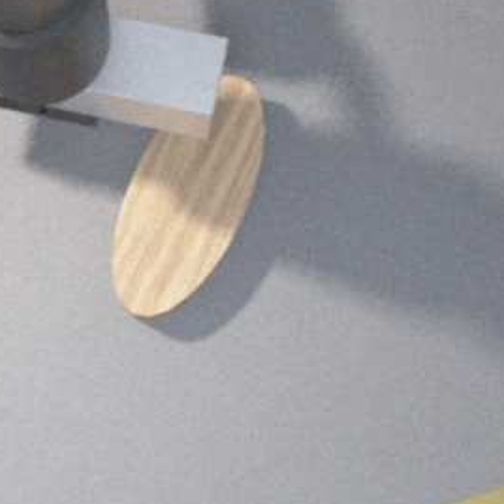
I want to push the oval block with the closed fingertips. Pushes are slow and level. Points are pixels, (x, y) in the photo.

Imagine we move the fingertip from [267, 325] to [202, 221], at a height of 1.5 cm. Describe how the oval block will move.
It slides along with almost no turn.
